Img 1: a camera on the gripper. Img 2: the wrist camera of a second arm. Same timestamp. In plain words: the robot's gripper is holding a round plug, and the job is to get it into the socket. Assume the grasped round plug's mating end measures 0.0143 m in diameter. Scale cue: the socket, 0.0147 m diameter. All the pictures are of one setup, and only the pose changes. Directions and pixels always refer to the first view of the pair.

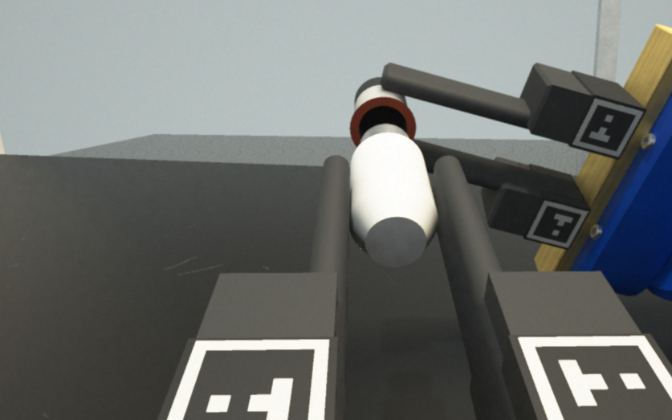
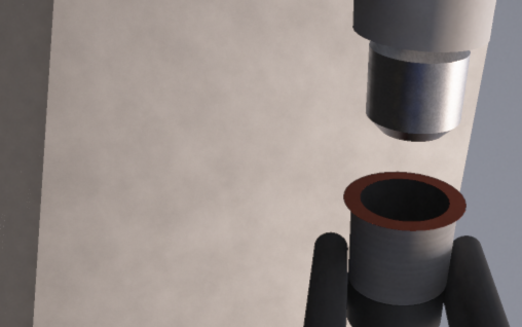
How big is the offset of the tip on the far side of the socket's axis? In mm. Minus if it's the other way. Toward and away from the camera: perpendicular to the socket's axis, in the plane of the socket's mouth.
0.0

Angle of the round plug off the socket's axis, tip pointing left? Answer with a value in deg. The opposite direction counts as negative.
0

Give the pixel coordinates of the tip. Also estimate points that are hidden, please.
(384, 145)

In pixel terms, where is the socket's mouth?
(383, 128)

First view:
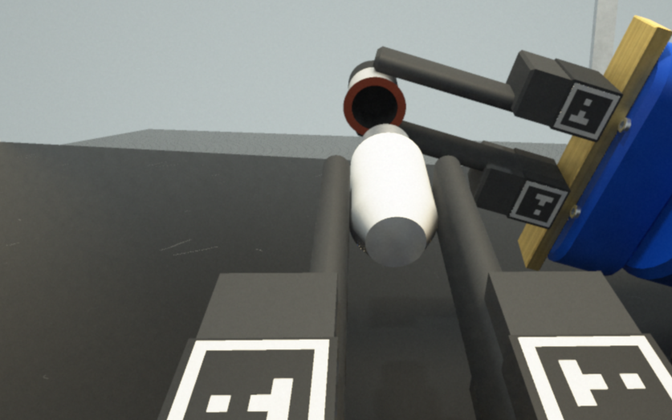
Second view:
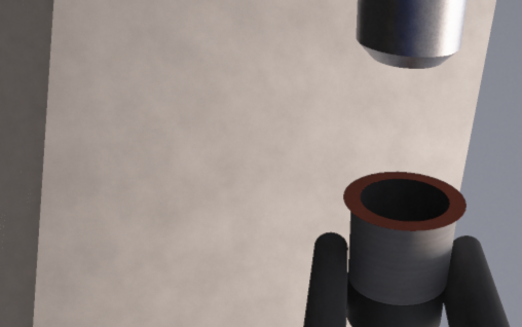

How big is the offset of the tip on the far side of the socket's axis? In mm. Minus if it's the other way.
+2.7

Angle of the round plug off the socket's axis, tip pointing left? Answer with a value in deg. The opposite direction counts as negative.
0

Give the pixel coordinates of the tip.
(384, 145)

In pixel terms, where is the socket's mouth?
(374, 107)

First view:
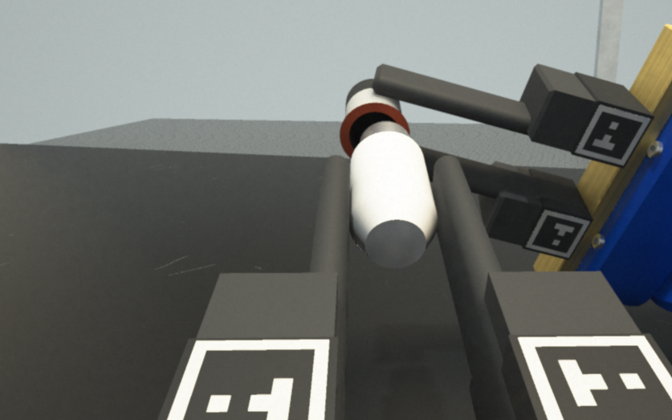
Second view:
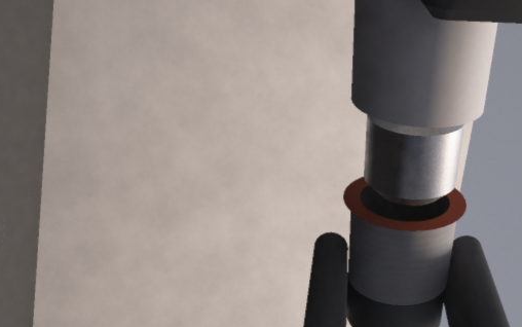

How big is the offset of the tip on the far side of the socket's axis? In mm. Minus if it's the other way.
+0.7

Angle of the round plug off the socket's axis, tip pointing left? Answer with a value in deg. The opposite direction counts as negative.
0

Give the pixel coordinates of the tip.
(385, 142)

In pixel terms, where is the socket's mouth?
(374, 135)

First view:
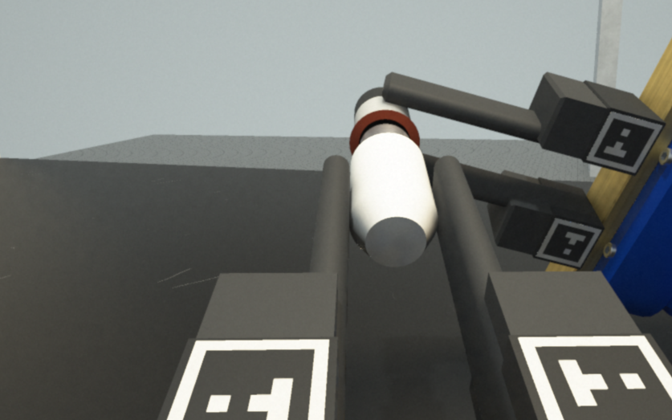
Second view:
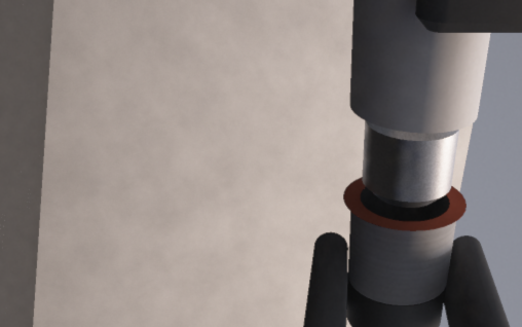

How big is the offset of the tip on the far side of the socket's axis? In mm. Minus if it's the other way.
0.0

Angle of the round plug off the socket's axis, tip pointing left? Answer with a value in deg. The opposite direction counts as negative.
0

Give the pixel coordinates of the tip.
(384, 145)

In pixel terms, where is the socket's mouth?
(384, 143)

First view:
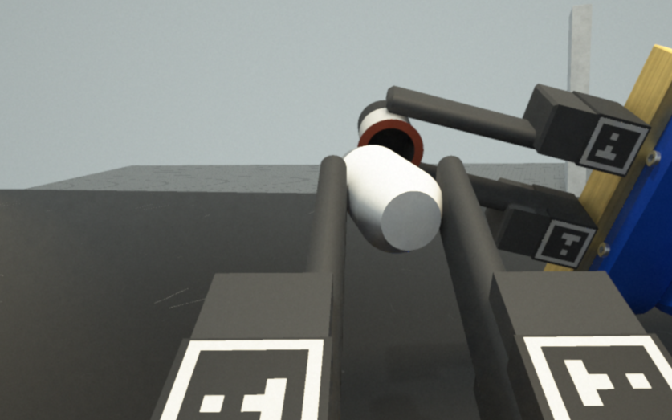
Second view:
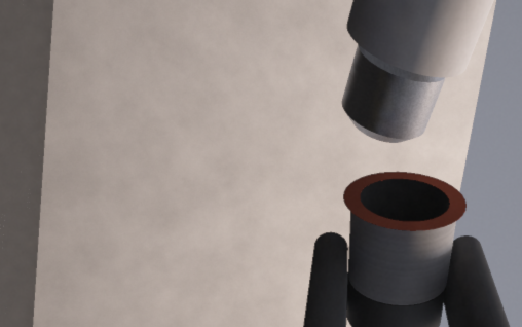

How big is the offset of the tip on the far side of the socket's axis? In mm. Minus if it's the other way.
+0.4

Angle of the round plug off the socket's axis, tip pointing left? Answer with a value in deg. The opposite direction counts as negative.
+12

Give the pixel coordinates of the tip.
(359, 170)

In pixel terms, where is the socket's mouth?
(390, 151)

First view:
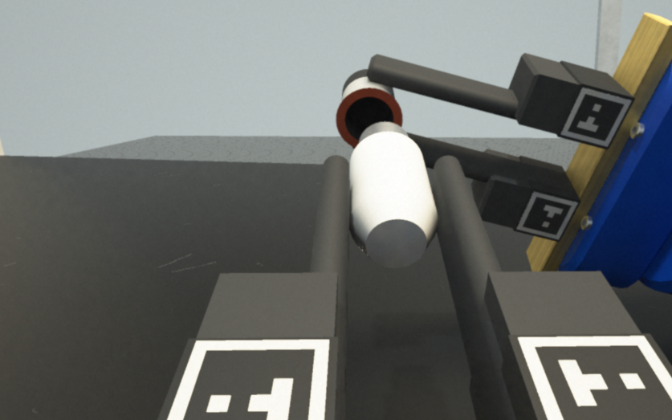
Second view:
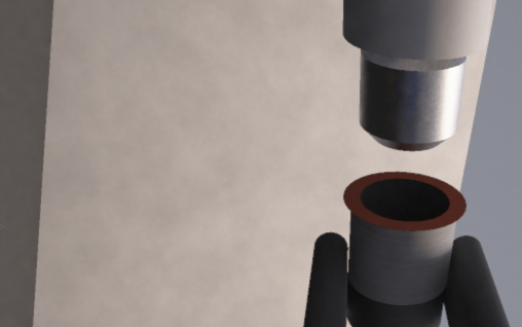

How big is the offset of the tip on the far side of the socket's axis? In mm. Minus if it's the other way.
+2.1

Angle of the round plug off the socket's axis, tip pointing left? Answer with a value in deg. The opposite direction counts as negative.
0

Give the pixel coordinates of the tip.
(383, 142)

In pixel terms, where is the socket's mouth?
(369, 120)
